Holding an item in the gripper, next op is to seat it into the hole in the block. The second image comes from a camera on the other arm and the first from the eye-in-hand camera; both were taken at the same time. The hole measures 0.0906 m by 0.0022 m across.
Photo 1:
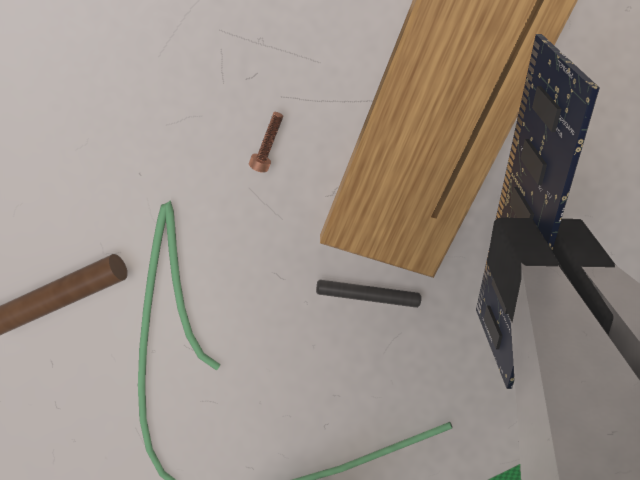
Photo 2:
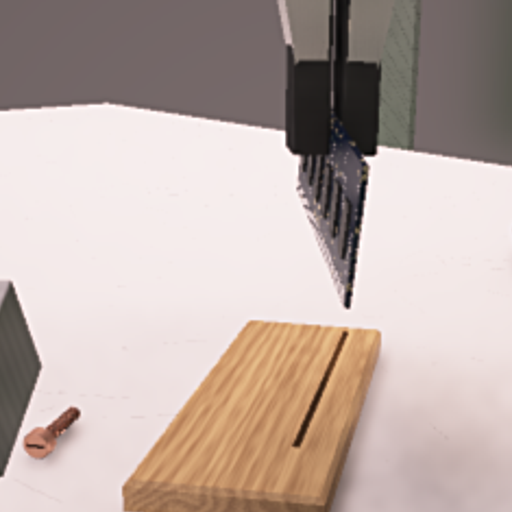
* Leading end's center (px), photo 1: (503, 191)
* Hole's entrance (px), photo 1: (488, 106)
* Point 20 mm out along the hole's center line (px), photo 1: (502, 126)
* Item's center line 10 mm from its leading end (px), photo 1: (514, 211)
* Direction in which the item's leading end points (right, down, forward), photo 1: [-0.06, -0.59, 0.81]
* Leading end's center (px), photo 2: (319, 240)
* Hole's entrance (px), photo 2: (324, 380)
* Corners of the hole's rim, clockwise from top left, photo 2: (342, 332), (348, 333), (301, 444), (292, 444)
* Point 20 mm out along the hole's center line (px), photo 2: (326, 317)
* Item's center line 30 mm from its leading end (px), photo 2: (332, 130)
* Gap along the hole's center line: 45.7 mm
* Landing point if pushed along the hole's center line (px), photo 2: (316, 395)
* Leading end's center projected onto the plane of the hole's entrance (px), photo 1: (471, 135)

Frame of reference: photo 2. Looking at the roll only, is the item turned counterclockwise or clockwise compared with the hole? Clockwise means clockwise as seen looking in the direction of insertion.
Counterclockwise

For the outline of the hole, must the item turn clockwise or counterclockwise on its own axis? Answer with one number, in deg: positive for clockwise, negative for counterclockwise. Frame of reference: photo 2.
+18

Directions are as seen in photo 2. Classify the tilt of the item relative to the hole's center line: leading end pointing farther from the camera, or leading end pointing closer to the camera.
Farther

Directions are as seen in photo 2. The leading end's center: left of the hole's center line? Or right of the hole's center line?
Left

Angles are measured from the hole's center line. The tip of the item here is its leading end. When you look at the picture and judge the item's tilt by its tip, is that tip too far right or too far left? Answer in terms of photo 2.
The tip is too far left.

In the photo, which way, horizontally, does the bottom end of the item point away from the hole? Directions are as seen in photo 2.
Left

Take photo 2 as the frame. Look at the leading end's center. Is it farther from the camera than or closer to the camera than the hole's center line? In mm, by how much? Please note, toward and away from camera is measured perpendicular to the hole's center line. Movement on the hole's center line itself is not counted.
Closer, 11.0 mm

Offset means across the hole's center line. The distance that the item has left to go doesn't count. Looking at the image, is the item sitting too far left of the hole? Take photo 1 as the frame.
Yes

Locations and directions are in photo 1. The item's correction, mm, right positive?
4.3 mm
